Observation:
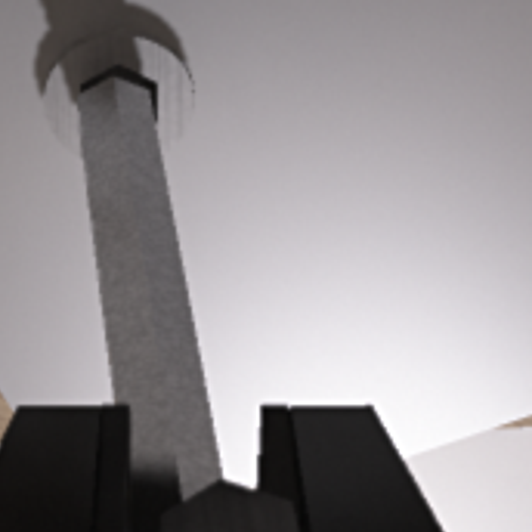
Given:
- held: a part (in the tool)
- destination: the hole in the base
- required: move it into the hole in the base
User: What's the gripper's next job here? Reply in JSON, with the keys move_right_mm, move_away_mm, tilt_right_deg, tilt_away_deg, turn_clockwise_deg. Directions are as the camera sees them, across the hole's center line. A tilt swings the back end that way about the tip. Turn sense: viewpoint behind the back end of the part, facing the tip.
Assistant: {"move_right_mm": 0.7, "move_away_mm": 0.0, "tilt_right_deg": -5, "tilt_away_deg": -9, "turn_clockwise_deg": 0}
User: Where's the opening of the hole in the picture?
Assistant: (119, 103)
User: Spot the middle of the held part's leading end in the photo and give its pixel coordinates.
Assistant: (113, 106)
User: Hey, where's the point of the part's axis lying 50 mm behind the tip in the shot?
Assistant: (172, 478)
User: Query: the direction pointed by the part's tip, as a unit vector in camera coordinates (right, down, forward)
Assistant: [-0.13, -0.73, 0.67]
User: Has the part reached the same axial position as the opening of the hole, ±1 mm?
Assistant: yes
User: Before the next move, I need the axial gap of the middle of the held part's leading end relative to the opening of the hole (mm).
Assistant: 0.7 mm
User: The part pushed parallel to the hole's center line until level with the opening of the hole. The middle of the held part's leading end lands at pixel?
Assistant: (113, 102)
